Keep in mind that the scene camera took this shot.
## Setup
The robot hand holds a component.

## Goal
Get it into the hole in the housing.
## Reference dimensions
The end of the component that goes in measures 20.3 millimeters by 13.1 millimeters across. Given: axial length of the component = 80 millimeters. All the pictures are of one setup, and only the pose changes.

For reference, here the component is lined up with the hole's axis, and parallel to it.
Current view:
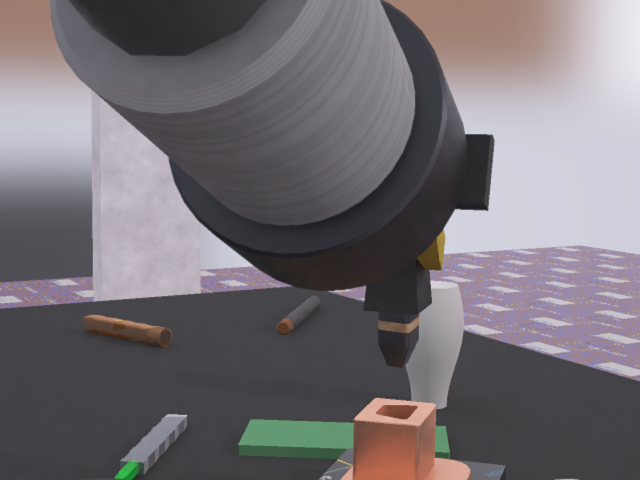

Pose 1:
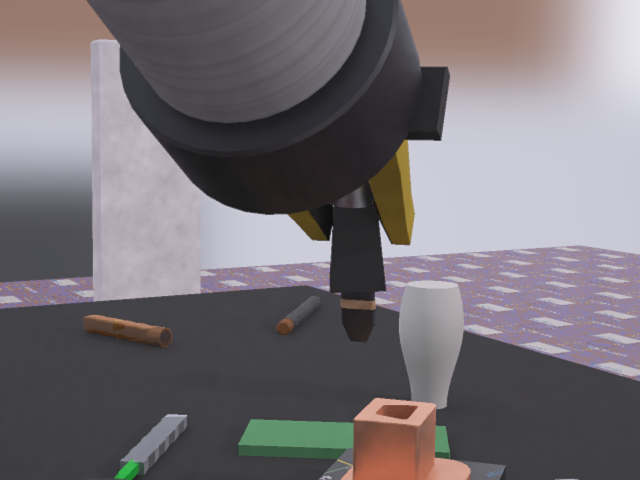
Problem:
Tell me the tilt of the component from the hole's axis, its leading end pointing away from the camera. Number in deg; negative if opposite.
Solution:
7.8

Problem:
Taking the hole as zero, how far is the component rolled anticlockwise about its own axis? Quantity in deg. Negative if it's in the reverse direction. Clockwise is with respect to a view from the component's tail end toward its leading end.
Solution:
17.3
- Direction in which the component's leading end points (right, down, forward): [0.03, 0.97, 0.24]

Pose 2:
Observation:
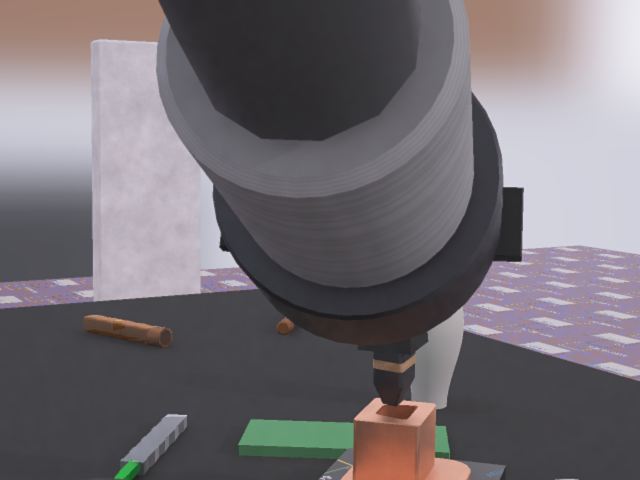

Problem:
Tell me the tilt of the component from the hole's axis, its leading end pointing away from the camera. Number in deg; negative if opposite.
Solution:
0.0

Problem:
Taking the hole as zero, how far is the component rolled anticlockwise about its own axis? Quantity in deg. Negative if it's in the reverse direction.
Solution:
-2.6
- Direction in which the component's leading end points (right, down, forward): [-0.01, 0.99, 0.11]

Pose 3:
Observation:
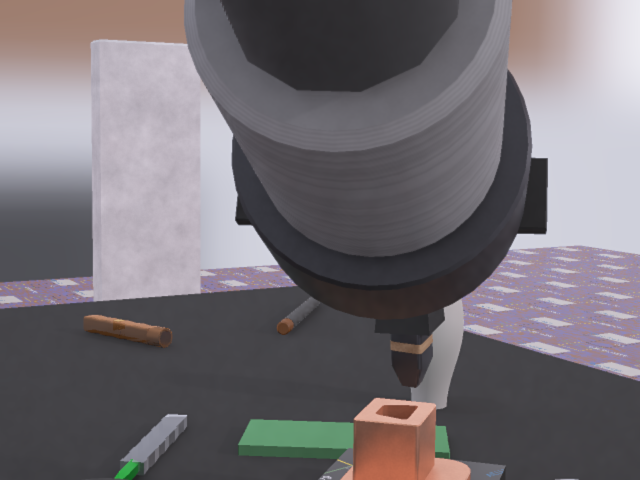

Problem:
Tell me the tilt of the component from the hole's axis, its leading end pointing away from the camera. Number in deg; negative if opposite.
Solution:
2.3

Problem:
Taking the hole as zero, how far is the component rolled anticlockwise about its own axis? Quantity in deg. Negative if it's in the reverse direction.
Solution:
-1.5
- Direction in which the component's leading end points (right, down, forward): [0.03, 0.99, 0.15]

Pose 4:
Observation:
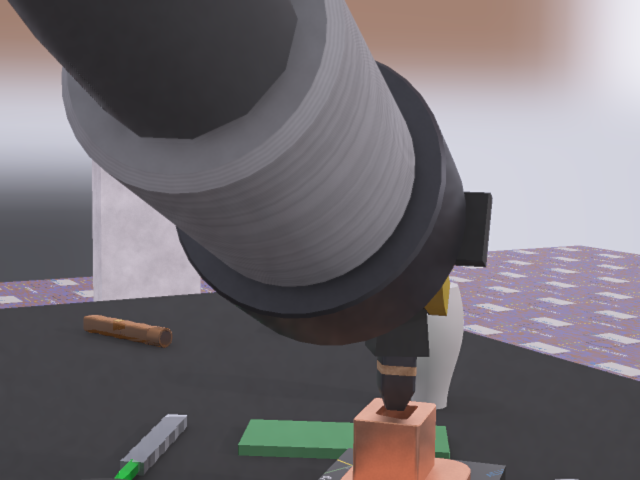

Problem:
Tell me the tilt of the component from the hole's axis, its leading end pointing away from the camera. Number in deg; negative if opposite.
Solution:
-3.2

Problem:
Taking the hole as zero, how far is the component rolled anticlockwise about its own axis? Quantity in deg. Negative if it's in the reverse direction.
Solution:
23.6
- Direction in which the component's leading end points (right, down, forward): [-0.04, 1.00, 0.06]

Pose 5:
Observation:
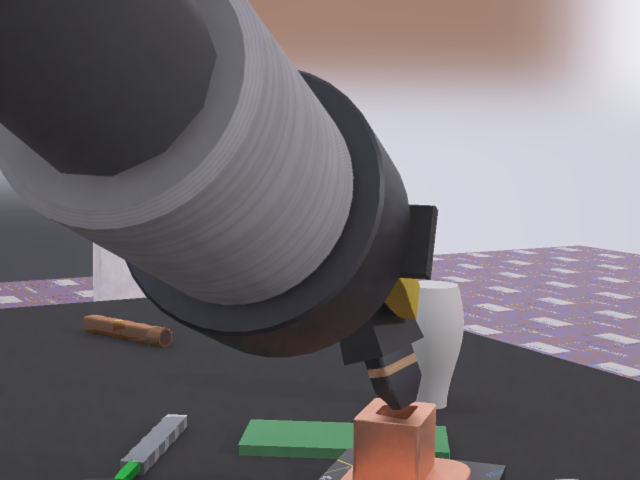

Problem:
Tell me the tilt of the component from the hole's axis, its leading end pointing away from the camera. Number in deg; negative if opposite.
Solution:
-5.1

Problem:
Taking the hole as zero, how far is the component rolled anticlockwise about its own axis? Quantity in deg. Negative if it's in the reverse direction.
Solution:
-25.3
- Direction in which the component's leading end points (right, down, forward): [0.32, 0.95, 0.00]

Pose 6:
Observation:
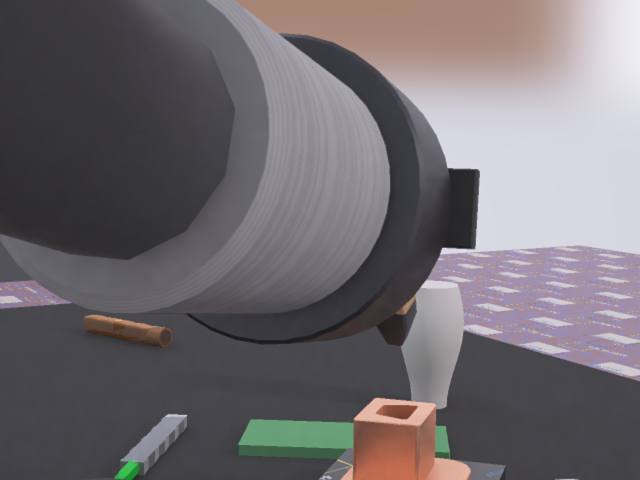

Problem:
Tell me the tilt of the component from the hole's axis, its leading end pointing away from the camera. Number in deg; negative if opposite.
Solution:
10.1

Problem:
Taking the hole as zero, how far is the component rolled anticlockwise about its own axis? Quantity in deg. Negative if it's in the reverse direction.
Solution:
0.0
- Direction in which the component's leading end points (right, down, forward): [0.08, 0.96, 0.28]

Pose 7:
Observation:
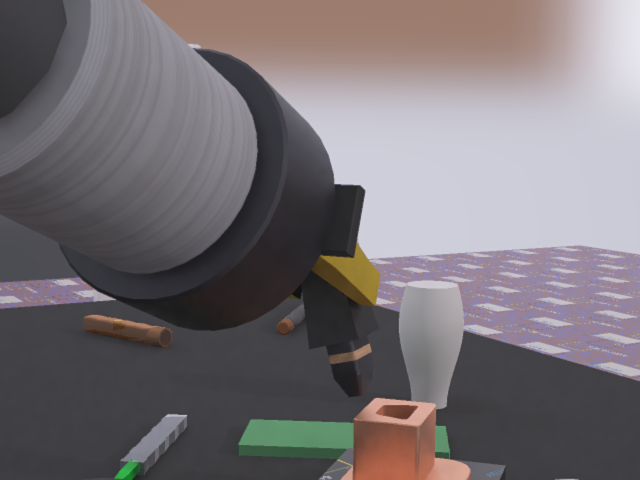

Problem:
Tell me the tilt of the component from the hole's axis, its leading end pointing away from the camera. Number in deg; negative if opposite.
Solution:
-6.4

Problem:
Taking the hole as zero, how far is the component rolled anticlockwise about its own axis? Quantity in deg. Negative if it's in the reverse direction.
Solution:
-2.8
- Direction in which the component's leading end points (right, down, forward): [0.24, 0.97, -0.01]
